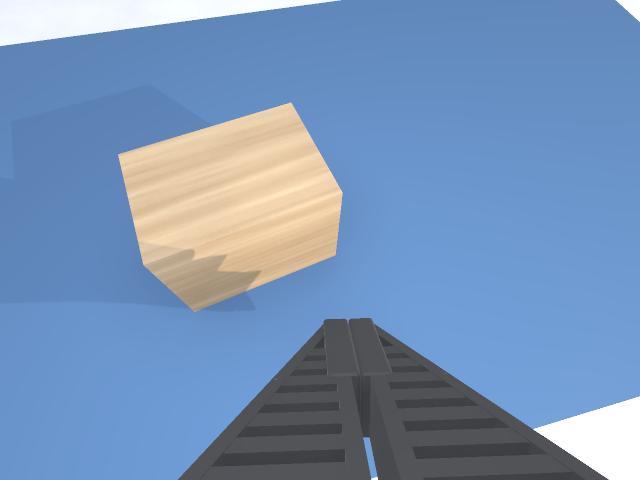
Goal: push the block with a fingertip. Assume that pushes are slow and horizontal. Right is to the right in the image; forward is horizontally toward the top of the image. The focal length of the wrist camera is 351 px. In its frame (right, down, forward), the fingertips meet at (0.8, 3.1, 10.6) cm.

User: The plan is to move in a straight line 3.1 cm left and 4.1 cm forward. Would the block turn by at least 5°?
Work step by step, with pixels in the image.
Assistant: The push goes from (347, 344) to (256, 225).
In the image, it goes mostly up.
The center of mass is at (240, 211). Projected to the push's height, it's at (237, 201).
The push's line passes through the center of mass.
Pushing up, through the center of mass, slides it with almost no turn.
Answer: No

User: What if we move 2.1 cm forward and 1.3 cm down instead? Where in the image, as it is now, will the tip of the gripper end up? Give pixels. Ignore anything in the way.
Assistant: (342, 292)

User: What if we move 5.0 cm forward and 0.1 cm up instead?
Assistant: (343, 202)

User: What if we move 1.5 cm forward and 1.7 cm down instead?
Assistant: (342, 311)

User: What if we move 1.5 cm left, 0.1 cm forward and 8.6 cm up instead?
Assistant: (252, 130)

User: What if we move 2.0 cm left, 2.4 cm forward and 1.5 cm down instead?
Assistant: (287, 286)
